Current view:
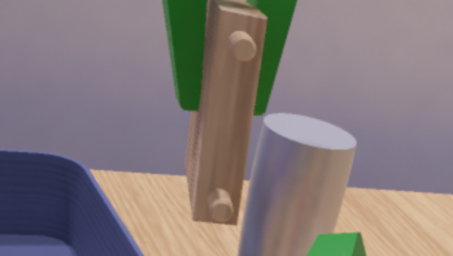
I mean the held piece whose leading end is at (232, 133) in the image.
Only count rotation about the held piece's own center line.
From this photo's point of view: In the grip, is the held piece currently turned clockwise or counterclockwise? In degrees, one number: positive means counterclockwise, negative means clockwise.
-4

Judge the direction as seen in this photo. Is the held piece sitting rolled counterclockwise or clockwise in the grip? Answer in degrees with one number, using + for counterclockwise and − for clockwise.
-4
